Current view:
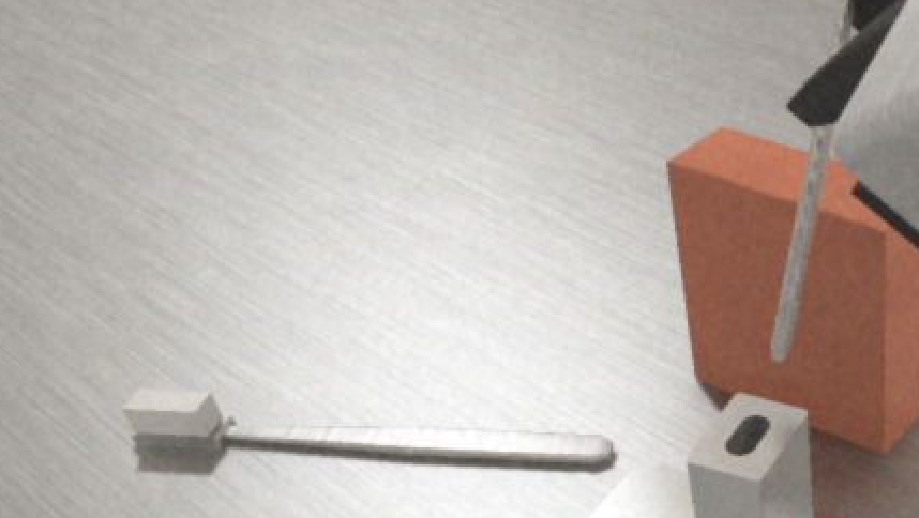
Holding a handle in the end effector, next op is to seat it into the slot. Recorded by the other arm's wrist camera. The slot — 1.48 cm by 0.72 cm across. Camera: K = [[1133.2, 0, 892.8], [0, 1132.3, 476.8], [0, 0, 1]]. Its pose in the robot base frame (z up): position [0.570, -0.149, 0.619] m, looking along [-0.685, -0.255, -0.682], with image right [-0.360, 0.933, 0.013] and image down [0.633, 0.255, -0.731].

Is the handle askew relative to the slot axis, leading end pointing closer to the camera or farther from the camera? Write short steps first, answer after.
If it were straight, the handle would be seen about 53° from end-on
It's seen about 84° from end-on
Its back end leans 84 - 53 = 31° farther from the camera, so its leading end points closer to the camera
So: closer
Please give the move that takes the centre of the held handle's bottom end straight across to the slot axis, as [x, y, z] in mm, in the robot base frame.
[14.5, -1.6, 0.0]
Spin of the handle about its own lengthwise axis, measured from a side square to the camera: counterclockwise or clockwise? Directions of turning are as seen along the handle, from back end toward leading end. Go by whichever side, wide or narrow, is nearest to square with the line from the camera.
clockwise
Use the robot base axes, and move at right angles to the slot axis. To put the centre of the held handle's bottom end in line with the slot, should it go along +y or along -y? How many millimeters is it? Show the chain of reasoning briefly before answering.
Move right ≈ -8.4 mm, along [-0.48, 0.88, 0.00]
Move farther from the camera ≈ -11.9 mm, along [-0.88, -0.48, 0.00]
y: -8.4 × 0.88 + -11.9 × -0.48 = -1.7 mm
So: 1.7 mm -y
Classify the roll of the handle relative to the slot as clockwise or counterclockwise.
counterclockwise
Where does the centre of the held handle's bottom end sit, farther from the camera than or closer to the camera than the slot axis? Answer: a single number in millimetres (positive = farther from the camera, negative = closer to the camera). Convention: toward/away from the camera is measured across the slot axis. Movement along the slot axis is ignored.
+11.9
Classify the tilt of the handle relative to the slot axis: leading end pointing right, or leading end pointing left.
left
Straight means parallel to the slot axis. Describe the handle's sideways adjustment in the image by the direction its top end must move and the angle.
Left, 15°
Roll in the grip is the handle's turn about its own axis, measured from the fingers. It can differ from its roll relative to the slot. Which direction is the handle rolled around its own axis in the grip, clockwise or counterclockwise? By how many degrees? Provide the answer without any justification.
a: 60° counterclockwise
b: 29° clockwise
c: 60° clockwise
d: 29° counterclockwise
d
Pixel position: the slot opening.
(748, 435)
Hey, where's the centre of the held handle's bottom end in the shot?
(778, 360)
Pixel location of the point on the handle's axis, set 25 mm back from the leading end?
(799, 253)
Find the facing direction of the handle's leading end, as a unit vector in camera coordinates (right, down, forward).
[-0.21, 0.96, 0.18]
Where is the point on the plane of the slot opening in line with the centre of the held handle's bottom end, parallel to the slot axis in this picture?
(781, 400)
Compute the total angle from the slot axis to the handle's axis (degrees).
34
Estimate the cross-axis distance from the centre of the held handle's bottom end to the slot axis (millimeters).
14.6
